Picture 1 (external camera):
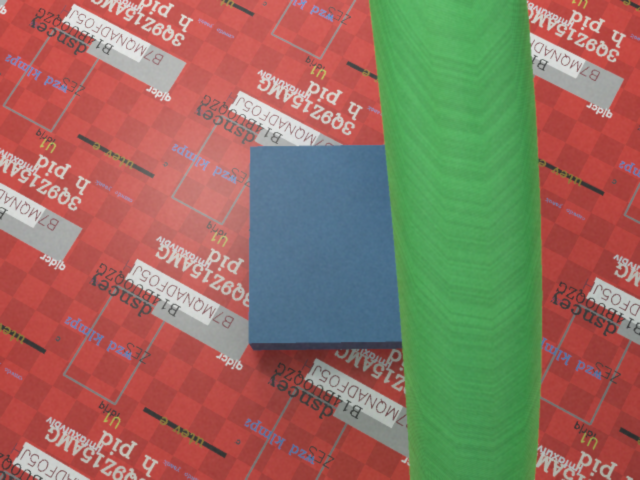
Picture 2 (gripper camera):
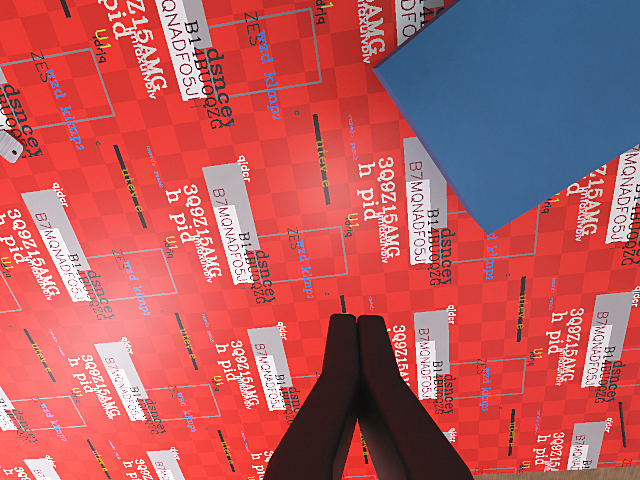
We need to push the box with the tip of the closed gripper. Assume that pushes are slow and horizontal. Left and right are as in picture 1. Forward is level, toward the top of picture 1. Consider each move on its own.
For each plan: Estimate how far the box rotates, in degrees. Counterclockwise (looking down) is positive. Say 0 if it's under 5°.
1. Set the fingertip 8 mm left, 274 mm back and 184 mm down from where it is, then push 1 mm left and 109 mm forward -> 0
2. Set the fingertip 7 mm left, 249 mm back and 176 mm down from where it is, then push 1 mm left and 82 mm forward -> 0
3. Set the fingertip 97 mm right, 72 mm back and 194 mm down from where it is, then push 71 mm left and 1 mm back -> 22
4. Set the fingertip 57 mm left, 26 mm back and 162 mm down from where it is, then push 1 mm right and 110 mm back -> 27
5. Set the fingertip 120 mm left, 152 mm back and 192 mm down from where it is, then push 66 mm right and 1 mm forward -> 0
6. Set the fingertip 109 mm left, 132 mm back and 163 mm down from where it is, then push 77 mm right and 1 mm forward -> -13
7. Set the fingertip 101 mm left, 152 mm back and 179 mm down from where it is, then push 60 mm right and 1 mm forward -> 0
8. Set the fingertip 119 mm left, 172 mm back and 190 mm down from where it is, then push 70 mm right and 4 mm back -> 11
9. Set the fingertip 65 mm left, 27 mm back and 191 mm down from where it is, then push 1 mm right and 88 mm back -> 22
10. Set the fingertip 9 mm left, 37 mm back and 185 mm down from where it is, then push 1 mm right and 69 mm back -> 0
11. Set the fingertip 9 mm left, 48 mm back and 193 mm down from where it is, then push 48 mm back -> 0
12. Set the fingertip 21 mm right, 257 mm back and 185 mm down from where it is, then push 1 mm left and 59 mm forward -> 11
